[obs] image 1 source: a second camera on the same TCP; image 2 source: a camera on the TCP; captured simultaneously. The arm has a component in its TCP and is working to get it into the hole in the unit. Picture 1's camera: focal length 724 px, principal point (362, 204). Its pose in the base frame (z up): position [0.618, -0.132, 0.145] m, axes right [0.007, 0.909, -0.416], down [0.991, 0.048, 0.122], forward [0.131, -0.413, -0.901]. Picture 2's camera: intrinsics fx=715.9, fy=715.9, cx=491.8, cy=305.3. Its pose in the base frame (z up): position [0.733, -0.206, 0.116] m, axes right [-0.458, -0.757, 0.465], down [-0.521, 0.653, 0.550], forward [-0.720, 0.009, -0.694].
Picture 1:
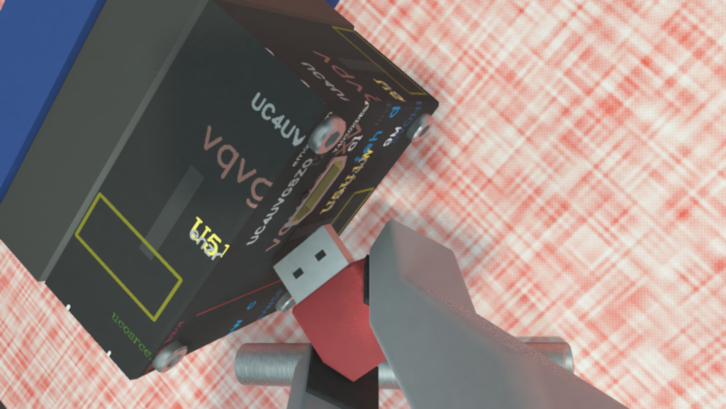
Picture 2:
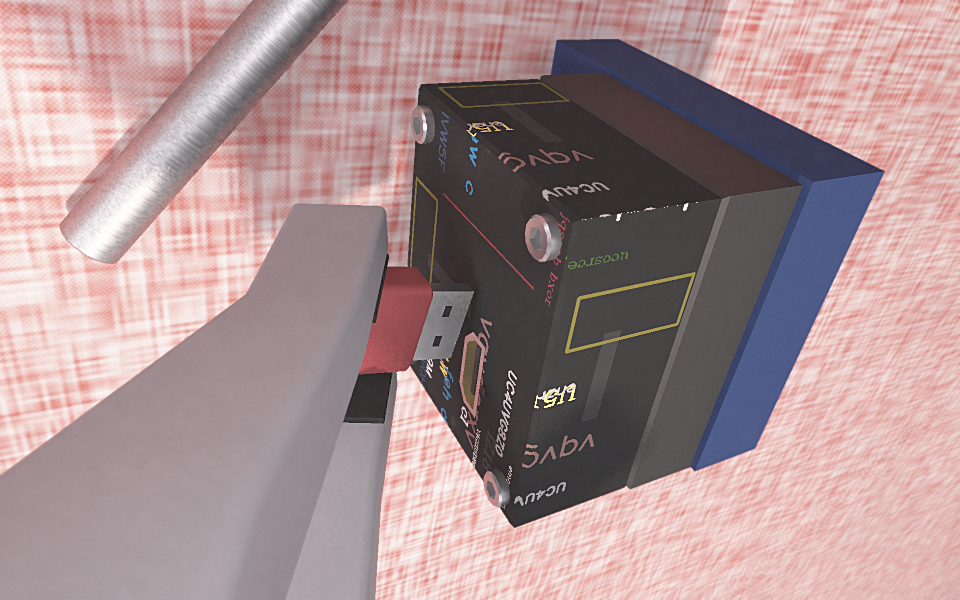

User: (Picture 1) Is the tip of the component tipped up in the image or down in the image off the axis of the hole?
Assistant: Up
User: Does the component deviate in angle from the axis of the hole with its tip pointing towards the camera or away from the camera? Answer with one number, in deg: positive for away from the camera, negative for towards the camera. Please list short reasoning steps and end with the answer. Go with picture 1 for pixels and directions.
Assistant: If it were straight, the component would be seen about 75° from end-on
It's seen about 80° from end-on
Its rear end leans 80 - 75 = 5° away from the camera, so its tip points towards the camera
So: -5
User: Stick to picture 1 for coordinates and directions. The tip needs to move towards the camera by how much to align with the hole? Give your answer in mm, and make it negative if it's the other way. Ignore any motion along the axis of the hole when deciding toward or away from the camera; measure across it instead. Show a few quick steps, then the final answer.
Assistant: Picture 1: tip at (302, 243), hole at (318, 191)
Picture 2: tip at (457, 318), hole at (471, 371)
Let g be the gap along the axis, d the offset away from picture 1's camera, and s the offset downward in picture 1
s ≈ 9.0 mm
In picture 1 it looks 4.7 mm out along the axis: 0.96 g + 0.29 d - 0.01 s = 4.7
In picture 2 it looks -9.6 mm across the axis (down is positive): -0.94 d - 0.34 s = -9.6
Solving: g = 2.9 mm, d = 7.0 mm
So: +7.0
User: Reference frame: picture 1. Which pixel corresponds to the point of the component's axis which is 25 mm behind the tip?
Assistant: (376, 355)
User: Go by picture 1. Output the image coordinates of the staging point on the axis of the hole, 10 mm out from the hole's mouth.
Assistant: (357, 227)
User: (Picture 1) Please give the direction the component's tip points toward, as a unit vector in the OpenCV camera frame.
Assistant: [-0.56, -0.81, 0.18]
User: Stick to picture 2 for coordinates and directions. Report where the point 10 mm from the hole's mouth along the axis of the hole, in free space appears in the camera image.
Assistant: (421, 384)
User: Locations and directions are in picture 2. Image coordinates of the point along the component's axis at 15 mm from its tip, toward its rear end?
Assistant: (380, 320)
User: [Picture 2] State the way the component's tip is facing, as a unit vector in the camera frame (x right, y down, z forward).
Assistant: [0.81, -0.01, 0.58]
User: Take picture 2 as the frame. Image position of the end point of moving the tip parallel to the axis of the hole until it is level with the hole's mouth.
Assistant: (471, 315)
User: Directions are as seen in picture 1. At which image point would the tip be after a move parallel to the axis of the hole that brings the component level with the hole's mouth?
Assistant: (292, 233)
